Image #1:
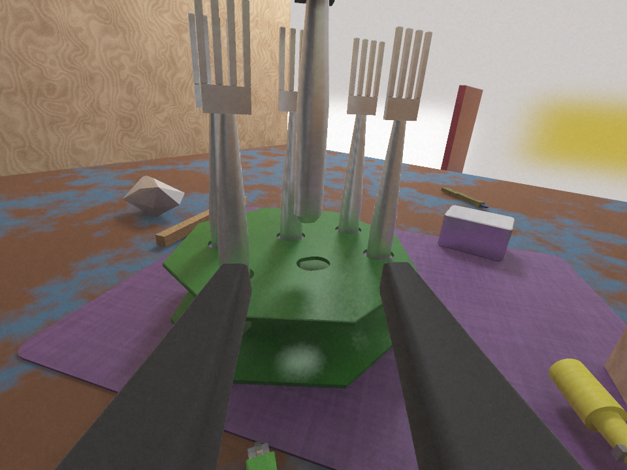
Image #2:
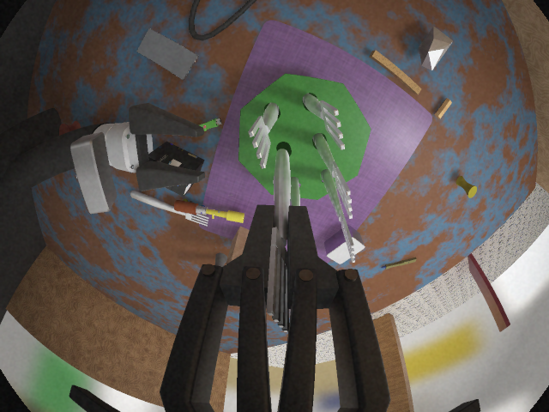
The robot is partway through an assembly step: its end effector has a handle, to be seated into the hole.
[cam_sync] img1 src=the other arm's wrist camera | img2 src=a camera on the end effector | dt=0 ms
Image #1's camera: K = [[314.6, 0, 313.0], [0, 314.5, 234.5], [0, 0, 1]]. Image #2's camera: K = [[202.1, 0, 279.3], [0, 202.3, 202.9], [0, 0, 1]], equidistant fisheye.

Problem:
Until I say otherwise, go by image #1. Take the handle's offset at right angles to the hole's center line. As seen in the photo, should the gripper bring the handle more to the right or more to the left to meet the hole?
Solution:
It should bring it more to the right.
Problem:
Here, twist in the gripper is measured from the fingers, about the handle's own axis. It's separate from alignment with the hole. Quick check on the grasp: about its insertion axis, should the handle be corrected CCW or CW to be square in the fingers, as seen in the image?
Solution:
CW
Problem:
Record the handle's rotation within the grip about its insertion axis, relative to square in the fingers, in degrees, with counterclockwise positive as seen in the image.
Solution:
+18°
